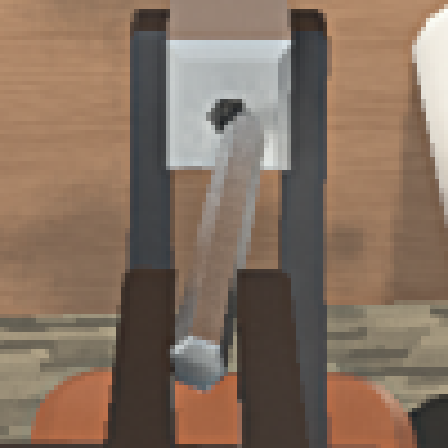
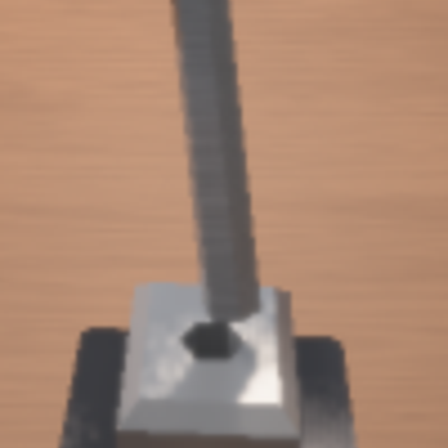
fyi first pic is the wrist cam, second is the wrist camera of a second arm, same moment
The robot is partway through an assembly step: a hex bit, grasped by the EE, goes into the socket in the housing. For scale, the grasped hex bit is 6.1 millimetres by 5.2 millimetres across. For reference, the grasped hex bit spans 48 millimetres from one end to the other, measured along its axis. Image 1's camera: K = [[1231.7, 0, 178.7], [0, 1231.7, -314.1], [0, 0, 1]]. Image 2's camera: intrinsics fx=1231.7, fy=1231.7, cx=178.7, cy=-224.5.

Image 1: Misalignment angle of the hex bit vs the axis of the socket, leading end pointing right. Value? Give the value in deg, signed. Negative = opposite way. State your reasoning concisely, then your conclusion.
Leading end at [244, 133]
30 mm back along its center line: [218, 261]
If it were straight, that would be at [252, 307]
The difference has a component of 31.8 px left
At about 8.9 px/mm, that's 31.8 / 8.9 = 3.6 mm
Its back end leans asin(3.6 / 30) = 7° that way, so its leading end points right
Answer: +7

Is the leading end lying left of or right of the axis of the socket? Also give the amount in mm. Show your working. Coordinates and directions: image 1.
Leading end at [244, 133], socket at [230, 116]
Gap along the axis ≈ 3.5 mm
Pushed straight in, it lands at [244, 117]
Its miss has a component of 13.8 px right
Scale that way ≈ 7.22 px/mm
Offset = 13.8 / 7.22 = 1.9 mm
Answer: right, 1.9 mm

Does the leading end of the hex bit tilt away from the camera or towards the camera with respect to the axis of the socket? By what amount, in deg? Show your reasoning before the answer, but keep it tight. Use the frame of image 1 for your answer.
If it were straight, the hex bit would be seen about 38° from end-on
It's seen about 27° from end-on
Its back end leans 38 - 27 = 11° towards the camera, so its leading end points away from the camera
Answer: away, 11°

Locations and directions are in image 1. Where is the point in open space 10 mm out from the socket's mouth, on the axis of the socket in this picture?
[231, 165]

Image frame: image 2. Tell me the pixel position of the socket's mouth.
[212, 341]

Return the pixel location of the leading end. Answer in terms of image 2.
[232, 312]

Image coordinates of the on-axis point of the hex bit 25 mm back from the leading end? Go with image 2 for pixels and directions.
[206, 63]

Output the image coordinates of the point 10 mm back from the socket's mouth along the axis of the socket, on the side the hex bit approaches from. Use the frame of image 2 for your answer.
[214, 252]

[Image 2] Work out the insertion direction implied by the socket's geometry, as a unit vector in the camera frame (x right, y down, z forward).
[-0.02, 0.98, 0.22]

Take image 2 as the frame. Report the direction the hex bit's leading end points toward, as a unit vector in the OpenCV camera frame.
[0.10, 0.99, 0.03]

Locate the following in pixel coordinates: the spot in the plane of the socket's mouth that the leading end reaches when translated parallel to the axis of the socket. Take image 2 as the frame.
[231, 342]
